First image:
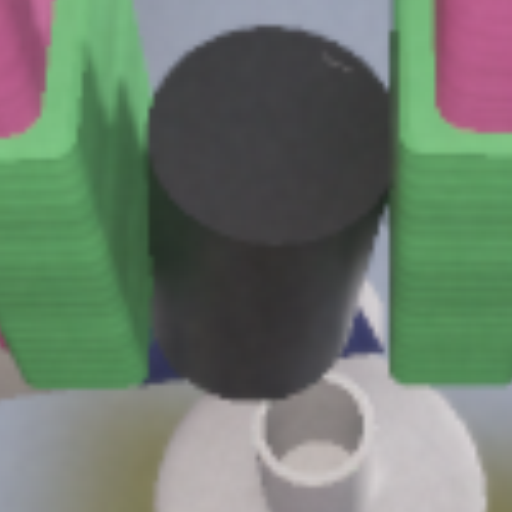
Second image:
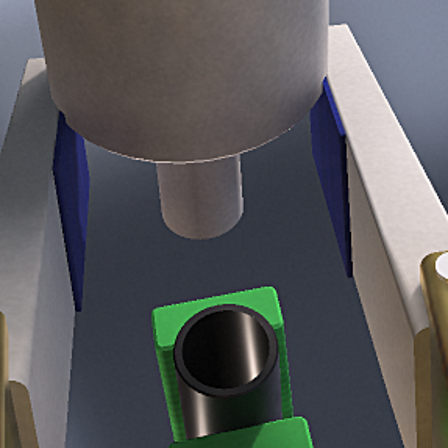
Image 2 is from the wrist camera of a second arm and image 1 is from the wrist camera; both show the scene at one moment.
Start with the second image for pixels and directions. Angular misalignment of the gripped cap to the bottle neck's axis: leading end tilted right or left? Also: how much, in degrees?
Left, 1 deg
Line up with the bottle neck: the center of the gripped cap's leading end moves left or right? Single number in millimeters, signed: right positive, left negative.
-1.6
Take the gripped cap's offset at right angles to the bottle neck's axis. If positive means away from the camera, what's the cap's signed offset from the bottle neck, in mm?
-4.0 mm
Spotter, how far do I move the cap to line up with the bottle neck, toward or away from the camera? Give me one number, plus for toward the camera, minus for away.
-4.0 mm
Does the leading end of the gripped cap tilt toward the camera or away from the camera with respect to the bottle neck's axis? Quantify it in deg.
Toward, 6 deg
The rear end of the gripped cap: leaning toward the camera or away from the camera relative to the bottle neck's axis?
Away
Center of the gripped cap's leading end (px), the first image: [251, 309]
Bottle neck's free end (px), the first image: [313, 425]
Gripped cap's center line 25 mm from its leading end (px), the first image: [271, 149]
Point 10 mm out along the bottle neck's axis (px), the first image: [310, 388]
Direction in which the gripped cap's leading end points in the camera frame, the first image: [-0.11, 0.25, 0.96]
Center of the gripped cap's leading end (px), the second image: [225, 348]
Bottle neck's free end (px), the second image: [202, 210]
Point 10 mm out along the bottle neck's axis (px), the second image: [207, 260]
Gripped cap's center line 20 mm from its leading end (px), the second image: [233, 418]
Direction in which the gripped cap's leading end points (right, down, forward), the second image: [-0.04, -0.76, -0.65]
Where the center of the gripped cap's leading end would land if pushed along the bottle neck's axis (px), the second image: [215, 230]
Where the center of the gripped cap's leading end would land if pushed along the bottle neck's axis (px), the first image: [268, 412]
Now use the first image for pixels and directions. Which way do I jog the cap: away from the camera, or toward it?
toward
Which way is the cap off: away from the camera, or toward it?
away
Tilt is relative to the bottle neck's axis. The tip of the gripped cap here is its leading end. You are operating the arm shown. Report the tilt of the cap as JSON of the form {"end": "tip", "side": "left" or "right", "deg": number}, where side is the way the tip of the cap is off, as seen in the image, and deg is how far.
{"end": "tip", "side": "left", "deg": 6}
